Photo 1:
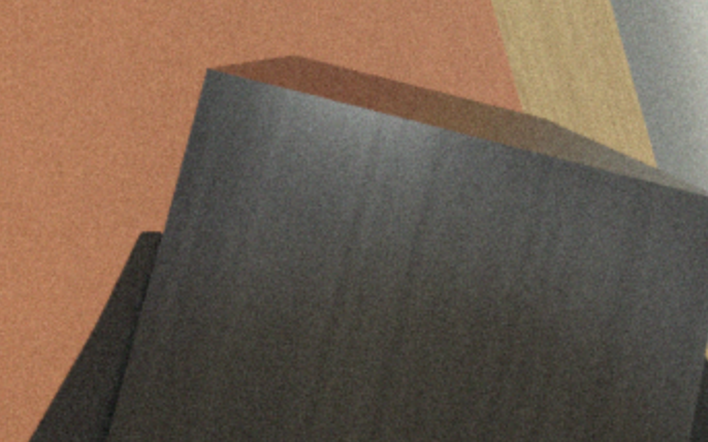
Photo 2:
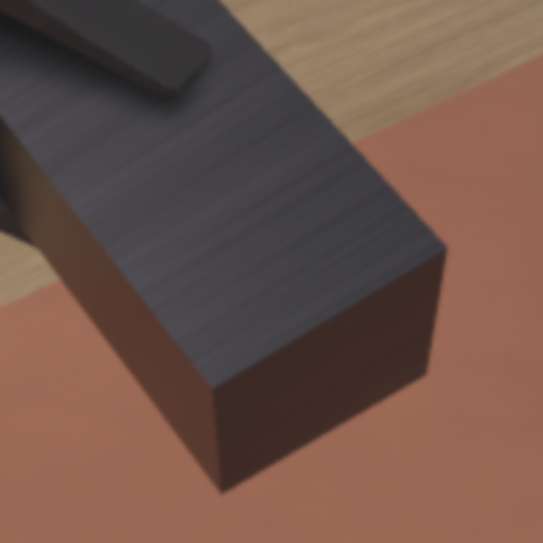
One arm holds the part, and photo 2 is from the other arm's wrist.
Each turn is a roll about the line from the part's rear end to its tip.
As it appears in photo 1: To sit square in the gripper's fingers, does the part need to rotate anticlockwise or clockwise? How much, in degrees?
anticlockwise, 16.1°

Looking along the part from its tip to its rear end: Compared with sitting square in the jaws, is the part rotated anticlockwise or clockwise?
anticlockwise

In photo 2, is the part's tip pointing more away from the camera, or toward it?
toward

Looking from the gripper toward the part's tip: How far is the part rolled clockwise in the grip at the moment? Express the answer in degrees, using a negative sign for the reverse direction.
16.1
